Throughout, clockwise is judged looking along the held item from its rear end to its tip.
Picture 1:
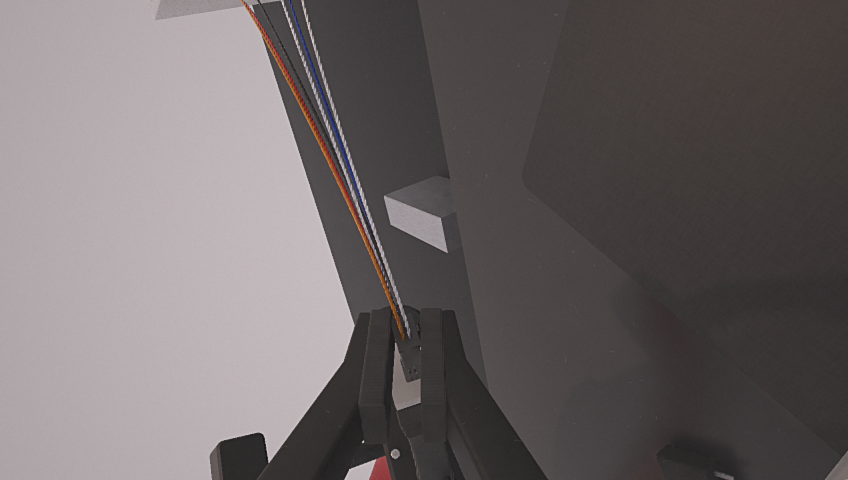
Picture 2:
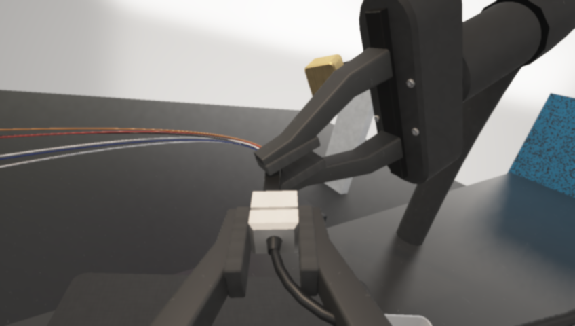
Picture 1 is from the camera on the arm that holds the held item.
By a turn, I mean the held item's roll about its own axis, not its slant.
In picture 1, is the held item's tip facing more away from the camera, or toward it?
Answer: Away
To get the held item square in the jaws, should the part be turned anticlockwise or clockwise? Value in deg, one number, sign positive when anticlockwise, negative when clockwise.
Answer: -16.3
